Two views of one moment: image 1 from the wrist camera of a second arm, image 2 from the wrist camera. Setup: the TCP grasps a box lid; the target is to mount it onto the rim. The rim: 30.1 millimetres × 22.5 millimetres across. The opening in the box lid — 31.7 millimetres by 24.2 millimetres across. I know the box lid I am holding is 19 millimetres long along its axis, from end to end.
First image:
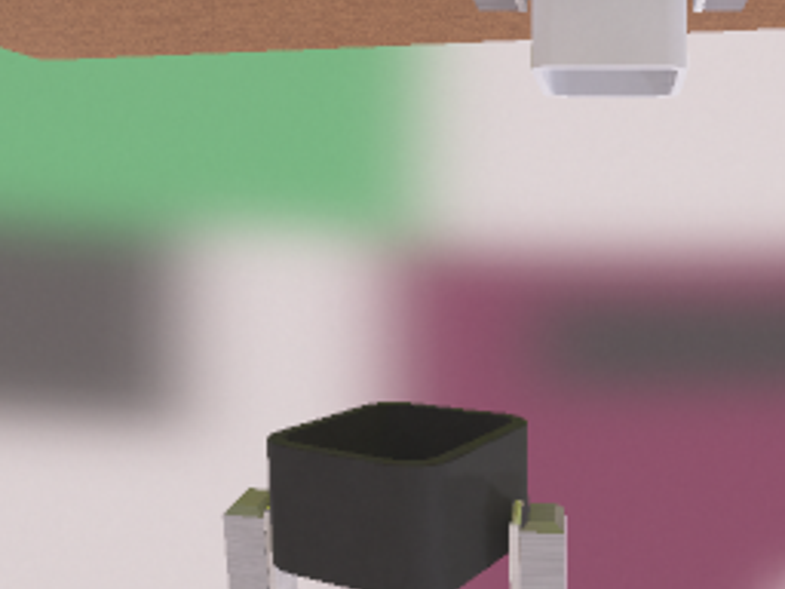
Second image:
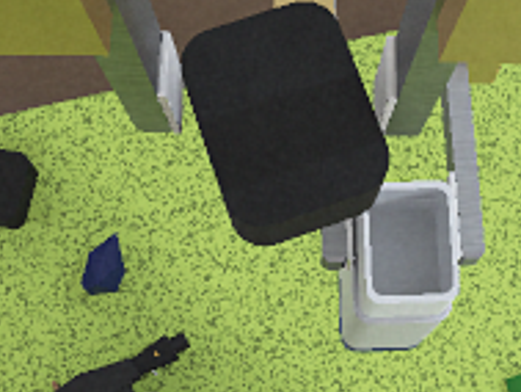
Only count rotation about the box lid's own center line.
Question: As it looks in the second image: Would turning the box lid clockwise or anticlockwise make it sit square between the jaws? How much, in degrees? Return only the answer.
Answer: 21° clockwise
